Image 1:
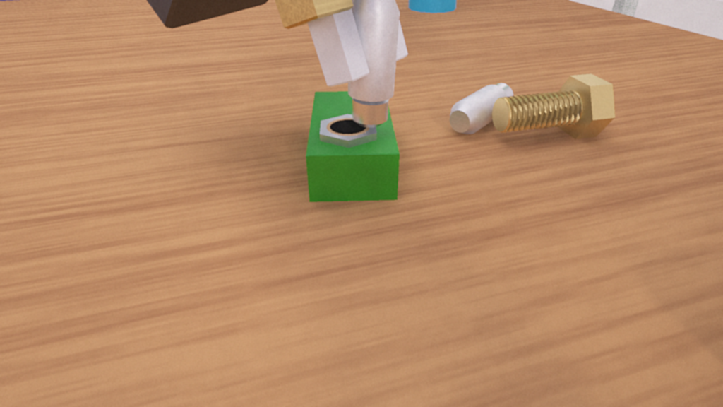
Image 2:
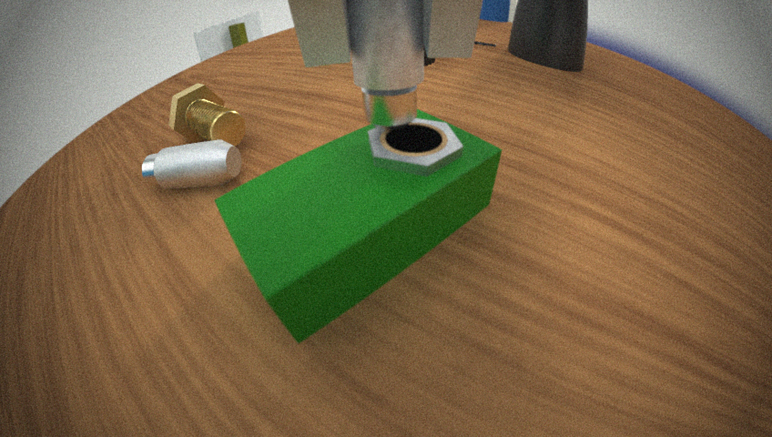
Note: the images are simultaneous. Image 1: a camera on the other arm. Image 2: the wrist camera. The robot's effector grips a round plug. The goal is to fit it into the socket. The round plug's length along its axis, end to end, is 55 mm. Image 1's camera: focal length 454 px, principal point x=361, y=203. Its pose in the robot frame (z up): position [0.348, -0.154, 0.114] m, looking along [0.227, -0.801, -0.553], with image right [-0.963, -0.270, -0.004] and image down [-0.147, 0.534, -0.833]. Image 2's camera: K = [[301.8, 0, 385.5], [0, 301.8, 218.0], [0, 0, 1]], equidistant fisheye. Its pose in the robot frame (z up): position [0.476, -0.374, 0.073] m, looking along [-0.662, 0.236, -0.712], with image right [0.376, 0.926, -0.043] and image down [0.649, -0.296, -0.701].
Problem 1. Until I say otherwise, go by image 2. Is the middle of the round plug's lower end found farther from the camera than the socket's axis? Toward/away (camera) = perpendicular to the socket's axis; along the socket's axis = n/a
Yes

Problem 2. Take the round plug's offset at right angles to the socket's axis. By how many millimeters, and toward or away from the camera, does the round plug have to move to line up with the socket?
7 mm toward the camera.

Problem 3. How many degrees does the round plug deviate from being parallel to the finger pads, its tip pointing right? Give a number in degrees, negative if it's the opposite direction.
0.0

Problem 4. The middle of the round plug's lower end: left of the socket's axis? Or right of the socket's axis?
Left

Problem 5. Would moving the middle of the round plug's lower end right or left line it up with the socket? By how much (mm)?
Right, 7 mm

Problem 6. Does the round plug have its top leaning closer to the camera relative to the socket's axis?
No

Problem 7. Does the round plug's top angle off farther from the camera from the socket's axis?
Yes

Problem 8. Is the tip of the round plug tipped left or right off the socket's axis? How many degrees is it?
Right, 0.6 degrees

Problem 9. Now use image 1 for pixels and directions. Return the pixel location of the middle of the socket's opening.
x=348, y=126

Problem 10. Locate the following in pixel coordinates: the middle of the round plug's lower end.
x=369, y=122

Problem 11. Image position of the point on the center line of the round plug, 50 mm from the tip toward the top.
x=374, y=5

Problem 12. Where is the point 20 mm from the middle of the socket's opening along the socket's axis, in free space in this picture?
x=347, y=84

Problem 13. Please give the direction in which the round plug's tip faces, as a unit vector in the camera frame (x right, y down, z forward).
[-0.03, 0.82, 0.57]

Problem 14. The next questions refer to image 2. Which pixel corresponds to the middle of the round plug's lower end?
x=390, y=121

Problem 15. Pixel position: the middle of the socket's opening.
x=413, y=137

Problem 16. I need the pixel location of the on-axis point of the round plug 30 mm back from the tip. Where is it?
x=385, y=25

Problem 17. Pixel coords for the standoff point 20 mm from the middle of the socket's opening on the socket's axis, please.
x=414, y=73

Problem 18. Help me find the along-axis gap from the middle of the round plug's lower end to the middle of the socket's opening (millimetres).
2 mm

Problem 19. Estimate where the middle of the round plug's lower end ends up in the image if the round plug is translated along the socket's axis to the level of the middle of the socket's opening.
x=391, y=126

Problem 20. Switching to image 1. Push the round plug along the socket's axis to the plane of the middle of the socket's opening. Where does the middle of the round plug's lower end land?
x=369, y=125
